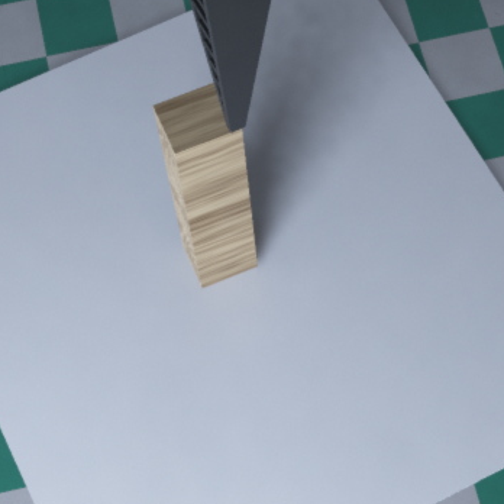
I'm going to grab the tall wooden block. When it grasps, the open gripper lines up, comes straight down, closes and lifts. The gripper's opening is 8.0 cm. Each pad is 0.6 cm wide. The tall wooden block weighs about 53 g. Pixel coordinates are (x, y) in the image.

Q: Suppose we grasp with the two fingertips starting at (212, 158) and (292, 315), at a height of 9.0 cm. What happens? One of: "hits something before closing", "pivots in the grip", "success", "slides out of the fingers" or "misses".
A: hits something before closing
